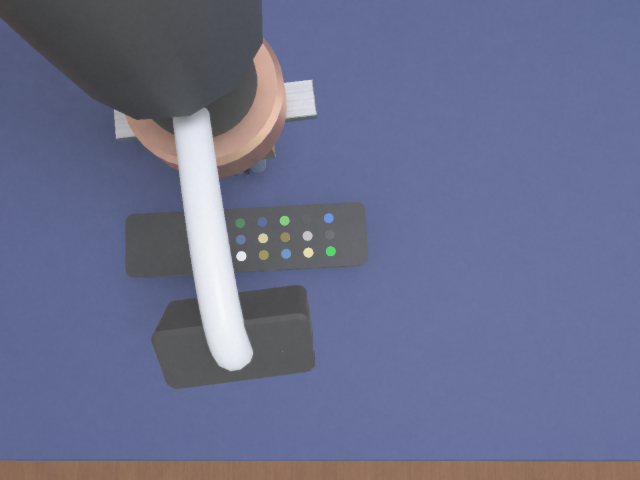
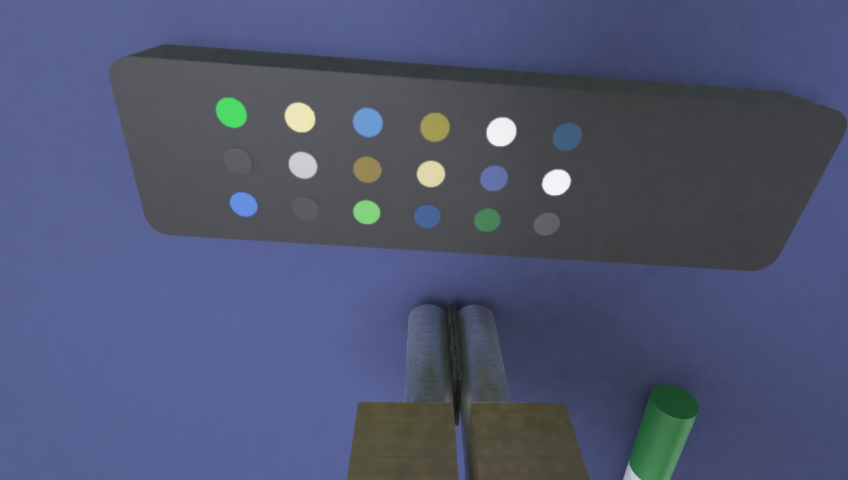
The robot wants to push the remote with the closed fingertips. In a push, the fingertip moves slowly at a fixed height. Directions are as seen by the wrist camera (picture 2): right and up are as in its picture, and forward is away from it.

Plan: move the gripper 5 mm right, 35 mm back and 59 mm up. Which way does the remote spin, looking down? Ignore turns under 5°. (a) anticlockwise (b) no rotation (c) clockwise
b

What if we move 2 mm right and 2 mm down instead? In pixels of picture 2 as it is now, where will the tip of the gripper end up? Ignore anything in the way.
(457, 332)
